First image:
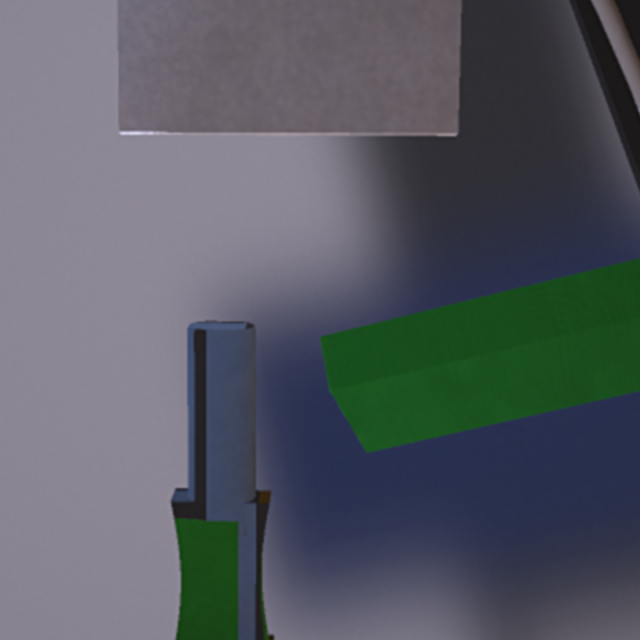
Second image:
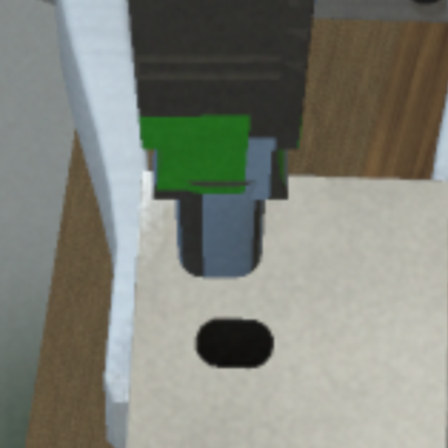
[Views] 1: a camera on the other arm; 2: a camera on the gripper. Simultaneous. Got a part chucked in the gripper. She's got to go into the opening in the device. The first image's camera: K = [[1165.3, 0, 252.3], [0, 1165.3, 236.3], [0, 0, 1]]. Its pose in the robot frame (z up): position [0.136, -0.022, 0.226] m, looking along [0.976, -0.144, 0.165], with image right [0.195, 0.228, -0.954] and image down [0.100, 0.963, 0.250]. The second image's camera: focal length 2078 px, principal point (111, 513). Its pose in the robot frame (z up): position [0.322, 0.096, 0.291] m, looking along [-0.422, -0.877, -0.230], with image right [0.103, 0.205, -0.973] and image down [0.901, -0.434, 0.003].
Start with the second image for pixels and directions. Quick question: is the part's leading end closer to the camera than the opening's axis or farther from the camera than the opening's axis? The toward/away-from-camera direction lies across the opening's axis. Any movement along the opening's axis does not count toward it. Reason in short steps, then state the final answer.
The second image: leading end at (220, 253), opening at (234, 343)
The first image: leading end at (221, 325), opening at (237, 128)
Let g be the gap along the axis, d the offset away from the second image's camera, and s the offset to the right in the second image
s ≈ -1.3 mm
In the second image it looks 6.7 mm out along the axis: 0.29 g + 0.96 d + 0.01 s = 6.7
In the first image it looks 17.8 mm out along the axis: 1.0 g + 0.03 d = 17.8
Solving: g = 17.8 mm, d = 1.6 mm
Answer: farther

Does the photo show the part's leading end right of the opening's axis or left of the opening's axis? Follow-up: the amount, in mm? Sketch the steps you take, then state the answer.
Leading end at (220, 253), opening at (234, 343)
Gap along the axis ≈ 17.7 mm
Pushed straight in, it lands at (219, 324)
Its miss has a component of 15.2 px left
Scale that way ≈ 12.06 px/mm
Offset = 15.2 / 12.06 = 1.3 mm
Answer: left, 1.3 mm

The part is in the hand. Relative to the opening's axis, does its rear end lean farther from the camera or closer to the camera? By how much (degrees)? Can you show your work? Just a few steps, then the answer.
If it were straight, the part would be seen about 19° from end-on
It's seen about 19° from end-on
Its rear end leans 19 - 19 = 0°
Answer: 0°
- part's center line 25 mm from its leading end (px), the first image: (221, 588)
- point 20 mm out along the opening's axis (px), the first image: (236, 346)
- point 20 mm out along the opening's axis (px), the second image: (236, 264)
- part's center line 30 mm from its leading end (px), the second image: (220, 88)
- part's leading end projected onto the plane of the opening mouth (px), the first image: (221, 129)
